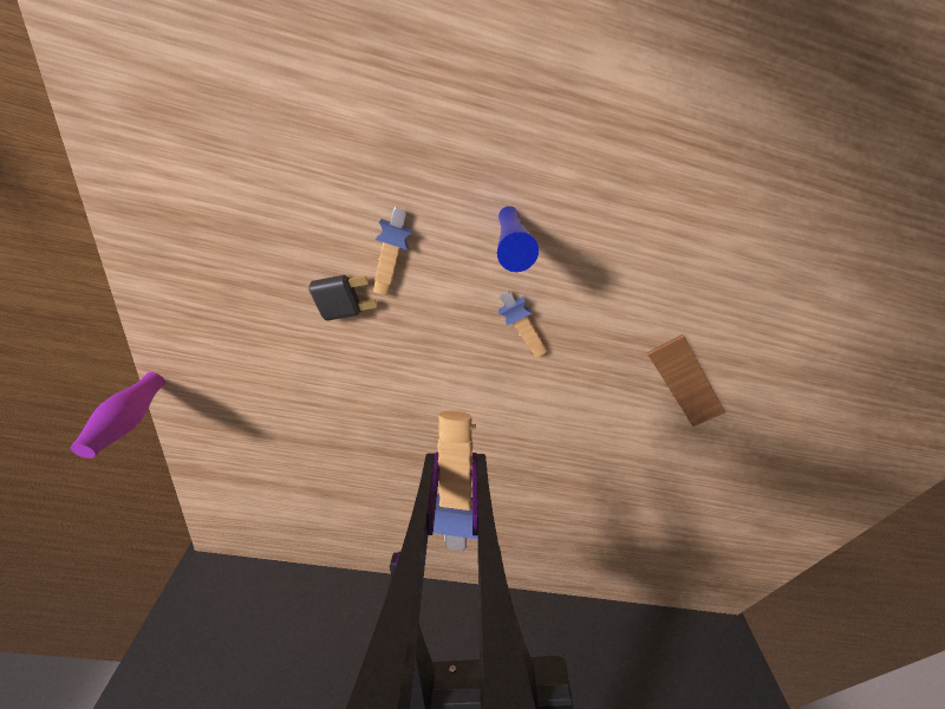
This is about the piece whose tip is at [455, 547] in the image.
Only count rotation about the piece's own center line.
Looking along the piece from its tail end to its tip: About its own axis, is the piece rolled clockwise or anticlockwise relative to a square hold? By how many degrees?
9° clockwise

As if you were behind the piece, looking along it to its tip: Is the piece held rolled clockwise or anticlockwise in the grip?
clockwise
